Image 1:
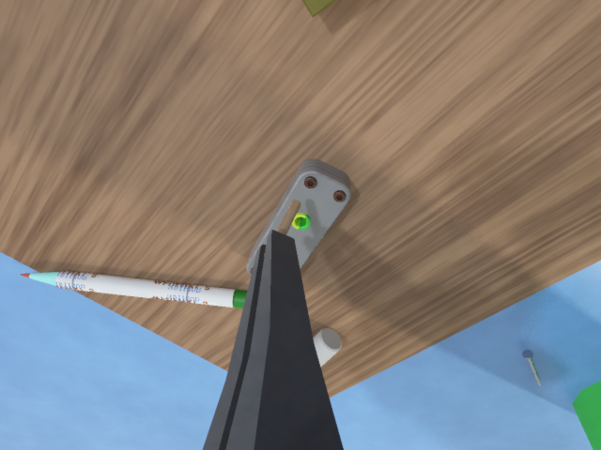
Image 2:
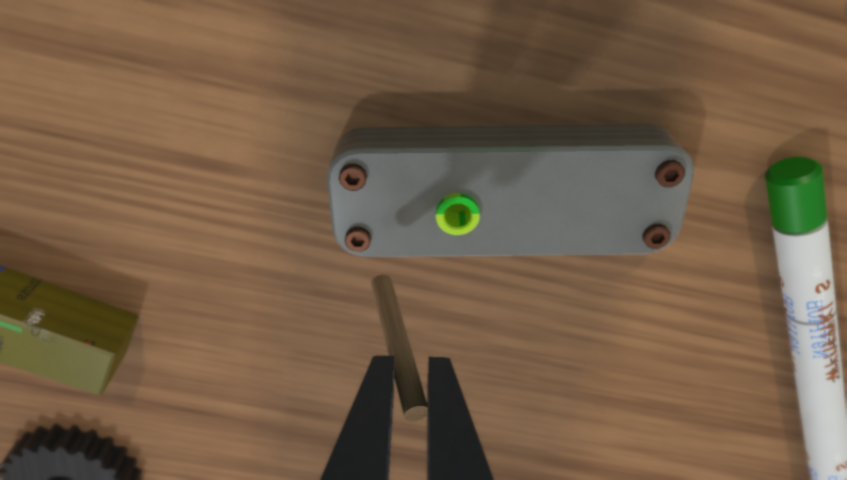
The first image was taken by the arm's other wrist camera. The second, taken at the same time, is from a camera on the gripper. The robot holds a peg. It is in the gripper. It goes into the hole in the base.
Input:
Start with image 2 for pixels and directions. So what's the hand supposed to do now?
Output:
Swing the peg's tail end 14 deg left and 9 deg closer to the camera, pivoting on its tip. Shift the peg 15.3 mm right and 9.5 mm closer to the camera. Then slide it straight in.
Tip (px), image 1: (296, 203)
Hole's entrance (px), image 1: (300, 222)
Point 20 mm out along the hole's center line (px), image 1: (297, 250)
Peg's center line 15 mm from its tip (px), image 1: (284, 227)
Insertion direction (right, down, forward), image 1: [0.08, -0.61, 0.79]
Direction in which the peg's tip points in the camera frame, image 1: [0.32, -0.68, 0.66]
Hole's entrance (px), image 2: (457, 216)
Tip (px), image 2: (381, 282)
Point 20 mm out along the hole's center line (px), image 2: (462, 272)
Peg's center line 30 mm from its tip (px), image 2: (415, 408)
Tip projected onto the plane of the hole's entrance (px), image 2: (384, 253)
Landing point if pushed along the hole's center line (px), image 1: (298, 189)
